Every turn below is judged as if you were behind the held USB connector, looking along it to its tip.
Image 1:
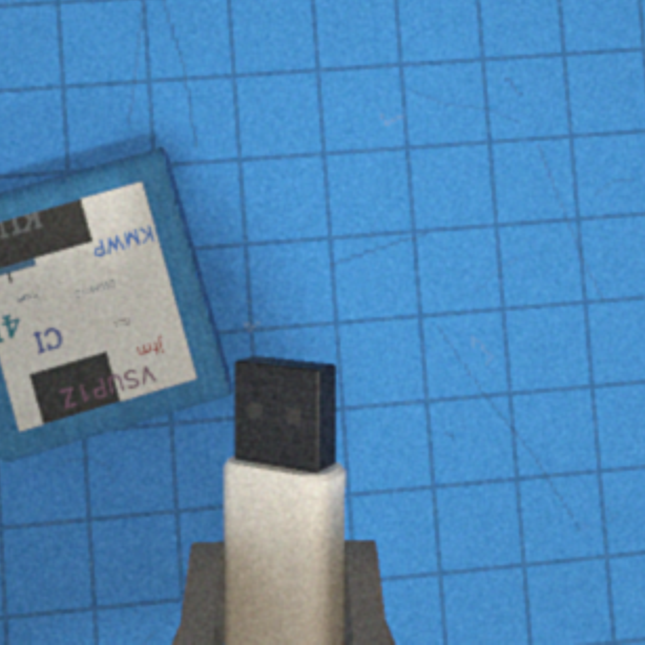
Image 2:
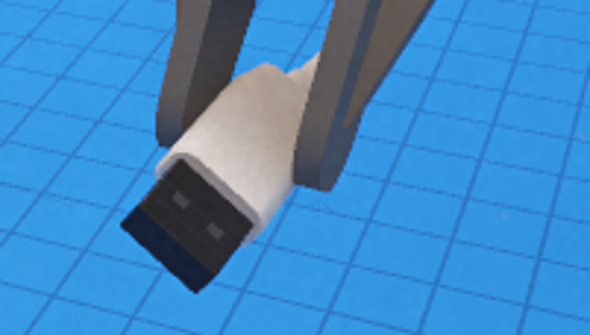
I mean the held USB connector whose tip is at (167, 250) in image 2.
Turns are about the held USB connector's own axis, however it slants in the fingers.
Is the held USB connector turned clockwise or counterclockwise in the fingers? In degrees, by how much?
counterclockwise, 32.0 deg
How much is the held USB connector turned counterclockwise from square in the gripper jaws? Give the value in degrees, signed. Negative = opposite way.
32.0
